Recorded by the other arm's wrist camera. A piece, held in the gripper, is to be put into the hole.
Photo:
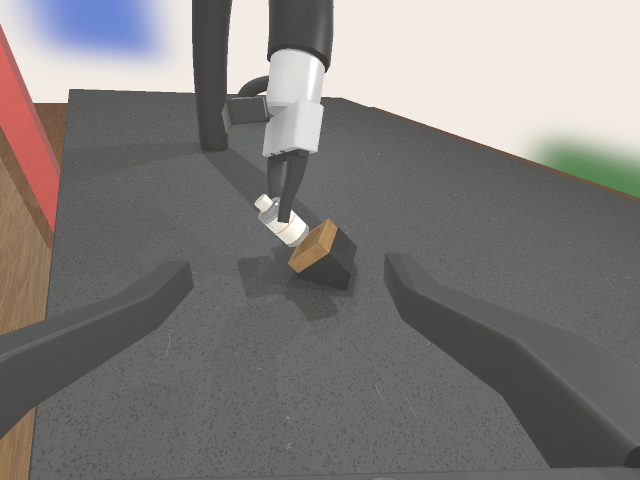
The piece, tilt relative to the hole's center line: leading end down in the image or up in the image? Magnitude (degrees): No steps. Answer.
up, 1 deg
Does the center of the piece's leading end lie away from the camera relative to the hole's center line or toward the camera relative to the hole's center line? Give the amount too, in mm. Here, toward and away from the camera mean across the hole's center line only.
Hard to tell from this view: probably between 25.0 mm toward and 3.0 mm toward. A closer look or another angle would help.
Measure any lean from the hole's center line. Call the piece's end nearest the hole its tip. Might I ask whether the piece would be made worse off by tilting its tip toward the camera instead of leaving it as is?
No
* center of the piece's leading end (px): (299, 237)
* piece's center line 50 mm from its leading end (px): (269, 208)
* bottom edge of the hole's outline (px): (298, 250)
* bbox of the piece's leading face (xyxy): [291, 228, 308, 246]
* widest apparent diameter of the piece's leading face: 24 px
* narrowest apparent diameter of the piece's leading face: 9 px
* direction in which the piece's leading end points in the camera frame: [0.64, 0.63, 0.44]
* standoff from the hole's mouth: 12.2 mm
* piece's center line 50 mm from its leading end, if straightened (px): (268, 206)
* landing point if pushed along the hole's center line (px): (307, 244)
